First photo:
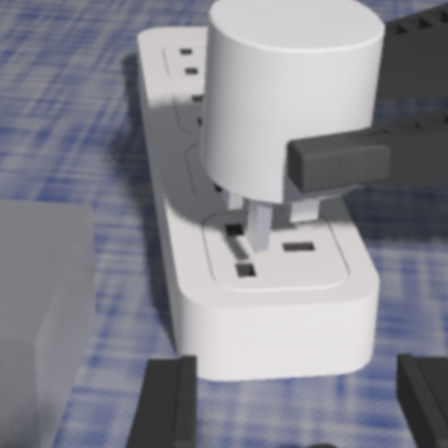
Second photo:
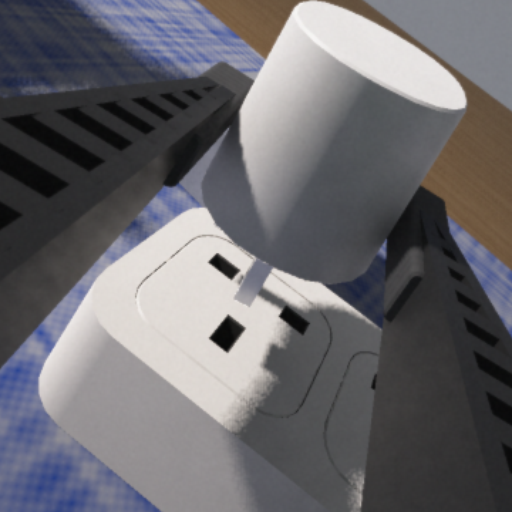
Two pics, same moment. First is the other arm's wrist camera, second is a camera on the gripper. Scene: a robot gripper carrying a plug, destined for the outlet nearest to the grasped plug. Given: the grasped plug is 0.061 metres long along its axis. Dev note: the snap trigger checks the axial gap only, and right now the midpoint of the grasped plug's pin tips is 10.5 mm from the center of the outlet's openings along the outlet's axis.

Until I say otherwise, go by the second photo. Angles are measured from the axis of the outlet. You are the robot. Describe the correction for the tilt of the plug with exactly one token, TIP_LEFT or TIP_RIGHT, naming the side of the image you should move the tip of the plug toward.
TIP_LEFT
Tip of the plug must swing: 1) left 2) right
1
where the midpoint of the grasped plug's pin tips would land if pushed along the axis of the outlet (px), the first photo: (274, 253)
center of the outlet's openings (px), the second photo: (242, 314)
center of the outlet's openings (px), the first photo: (272, 247)
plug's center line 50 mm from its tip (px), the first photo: (292, 56)
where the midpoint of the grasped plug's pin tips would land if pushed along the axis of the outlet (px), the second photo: (232, 306)
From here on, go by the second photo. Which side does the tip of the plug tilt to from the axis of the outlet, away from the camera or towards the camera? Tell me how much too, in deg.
away, 1.4 deg
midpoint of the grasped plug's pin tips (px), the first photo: (276, 220)
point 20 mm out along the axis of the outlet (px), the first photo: (275, 185)
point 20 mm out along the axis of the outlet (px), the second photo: (286, 248)
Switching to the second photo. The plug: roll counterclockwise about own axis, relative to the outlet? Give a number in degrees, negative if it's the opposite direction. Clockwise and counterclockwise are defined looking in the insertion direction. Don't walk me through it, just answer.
10.4
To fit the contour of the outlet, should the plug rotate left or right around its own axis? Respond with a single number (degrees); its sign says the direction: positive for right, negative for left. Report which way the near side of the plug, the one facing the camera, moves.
-10.4
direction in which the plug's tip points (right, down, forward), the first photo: [-0.06, 0.88, 0.47]
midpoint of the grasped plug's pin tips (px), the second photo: (255, 272)
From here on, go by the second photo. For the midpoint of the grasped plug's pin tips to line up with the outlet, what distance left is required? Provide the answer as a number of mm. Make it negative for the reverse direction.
-3.0
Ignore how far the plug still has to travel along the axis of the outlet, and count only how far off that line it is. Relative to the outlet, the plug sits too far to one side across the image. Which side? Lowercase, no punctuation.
left
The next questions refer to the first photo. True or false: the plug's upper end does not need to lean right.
true
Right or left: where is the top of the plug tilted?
right
